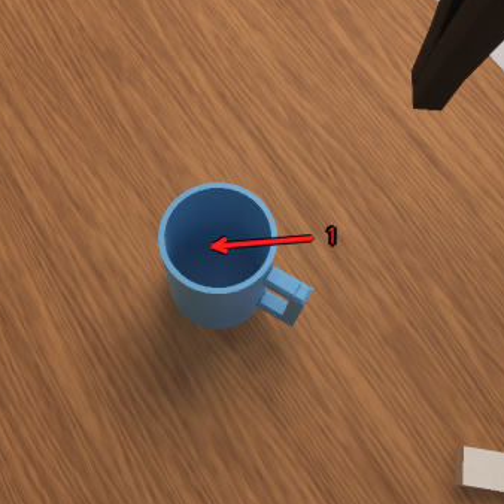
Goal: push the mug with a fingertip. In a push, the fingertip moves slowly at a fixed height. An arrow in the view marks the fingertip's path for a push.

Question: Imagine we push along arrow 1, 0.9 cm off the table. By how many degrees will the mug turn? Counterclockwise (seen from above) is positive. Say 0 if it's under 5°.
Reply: 27
